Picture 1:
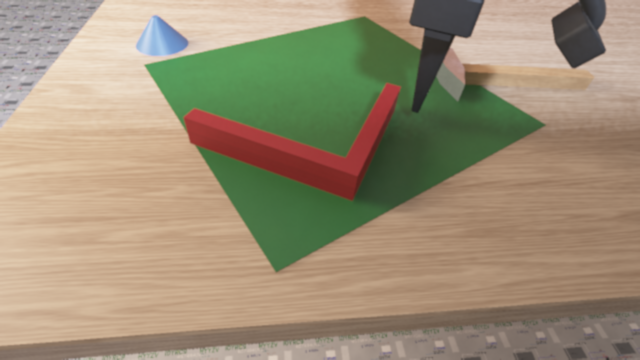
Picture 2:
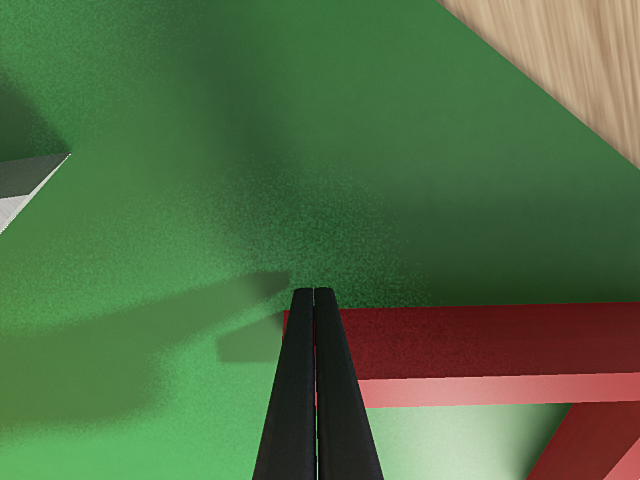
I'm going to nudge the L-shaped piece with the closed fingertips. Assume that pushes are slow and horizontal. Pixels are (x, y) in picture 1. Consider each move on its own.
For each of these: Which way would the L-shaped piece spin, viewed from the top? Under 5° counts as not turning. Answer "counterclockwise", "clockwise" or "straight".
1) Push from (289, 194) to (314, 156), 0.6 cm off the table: straight
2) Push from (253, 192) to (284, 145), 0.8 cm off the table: clockwise
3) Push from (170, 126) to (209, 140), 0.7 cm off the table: straight
